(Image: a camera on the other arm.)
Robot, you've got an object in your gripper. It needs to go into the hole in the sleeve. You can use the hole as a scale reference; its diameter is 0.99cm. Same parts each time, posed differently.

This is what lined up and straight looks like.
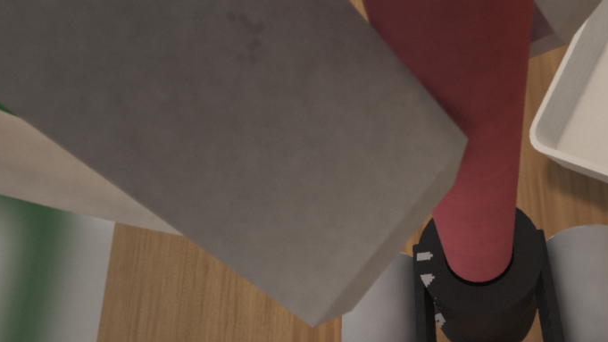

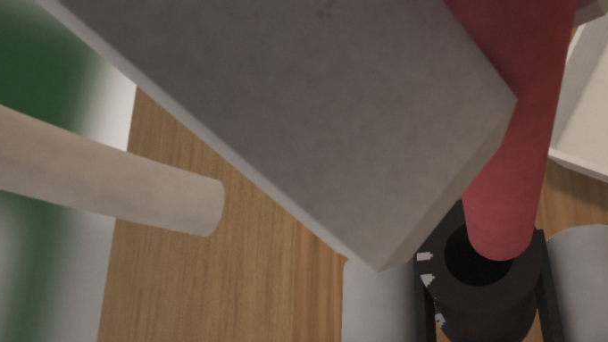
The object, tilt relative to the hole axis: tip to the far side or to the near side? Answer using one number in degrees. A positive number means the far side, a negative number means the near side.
0

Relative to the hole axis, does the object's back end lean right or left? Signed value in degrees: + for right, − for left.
0

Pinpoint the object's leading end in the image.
x=500, y=230

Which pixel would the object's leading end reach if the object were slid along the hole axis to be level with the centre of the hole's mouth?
x=500, y=230

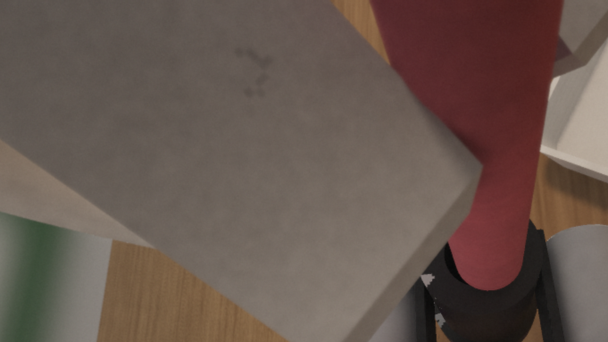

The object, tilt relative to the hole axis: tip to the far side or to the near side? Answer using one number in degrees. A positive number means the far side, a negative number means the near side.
+2

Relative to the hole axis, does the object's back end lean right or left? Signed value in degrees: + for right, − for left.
0

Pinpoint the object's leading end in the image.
x=488, y=257

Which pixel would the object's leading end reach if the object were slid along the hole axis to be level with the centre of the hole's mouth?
x=488, y=260

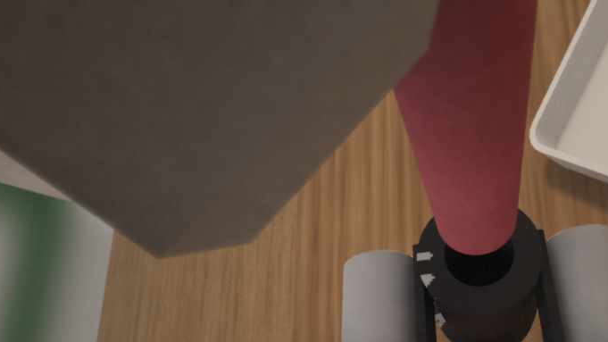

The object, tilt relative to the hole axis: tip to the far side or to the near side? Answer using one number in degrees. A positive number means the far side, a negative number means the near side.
0

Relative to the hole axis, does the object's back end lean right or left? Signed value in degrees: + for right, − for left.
0

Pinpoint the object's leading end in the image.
x=476, y=217

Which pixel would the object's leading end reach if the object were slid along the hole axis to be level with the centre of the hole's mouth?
x=480, y=254

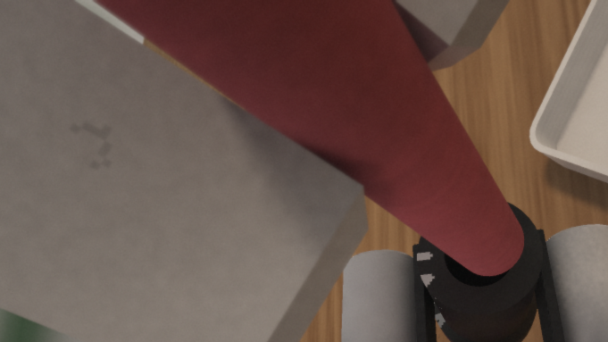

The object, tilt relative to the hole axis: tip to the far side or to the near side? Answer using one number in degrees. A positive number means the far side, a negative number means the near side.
+5

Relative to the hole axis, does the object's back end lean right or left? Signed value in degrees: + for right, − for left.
-12

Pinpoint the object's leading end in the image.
x=489, y=242

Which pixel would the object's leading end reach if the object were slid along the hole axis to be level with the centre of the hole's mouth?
x=489, y=251

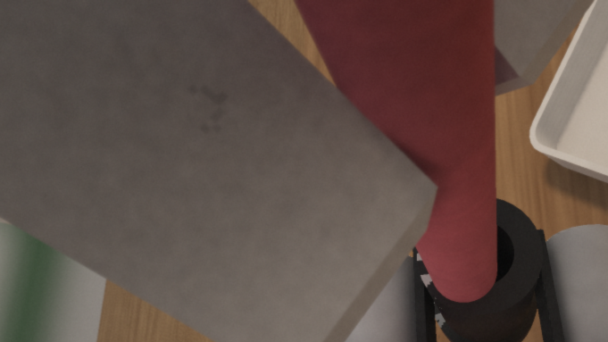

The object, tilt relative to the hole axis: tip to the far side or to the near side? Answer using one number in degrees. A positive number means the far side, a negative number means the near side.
0

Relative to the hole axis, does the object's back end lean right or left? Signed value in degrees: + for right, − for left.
0

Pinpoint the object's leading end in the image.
x=463, y=270

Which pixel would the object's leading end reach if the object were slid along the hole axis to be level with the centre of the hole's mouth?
x=464, y=270

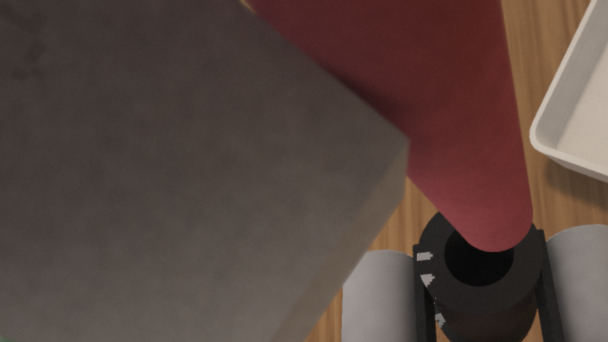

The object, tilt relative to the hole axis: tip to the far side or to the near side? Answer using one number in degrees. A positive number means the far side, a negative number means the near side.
+9

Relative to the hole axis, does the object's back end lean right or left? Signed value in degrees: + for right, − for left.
-7

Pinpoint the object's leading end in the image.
x=494, y=214

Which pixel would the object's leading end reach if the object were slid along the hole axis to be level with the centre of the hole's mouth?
x=494, y=244

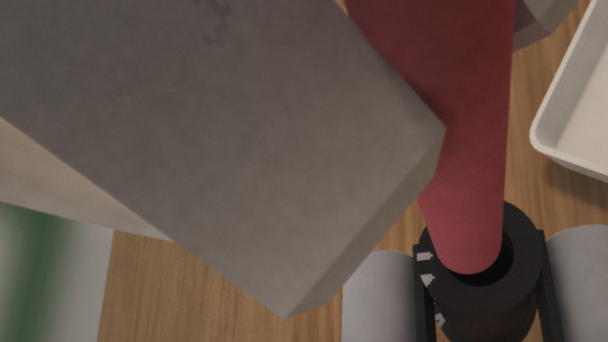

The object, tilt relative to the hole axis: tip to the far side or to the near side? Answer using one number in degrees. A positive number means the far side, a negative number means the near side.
+1

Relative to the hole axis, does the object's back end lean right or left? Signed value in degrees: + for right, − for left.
0

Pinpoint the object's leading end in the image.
x=467, y=242

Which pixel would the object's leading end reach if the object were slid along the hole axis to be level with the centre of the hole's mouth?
x=468, y=247
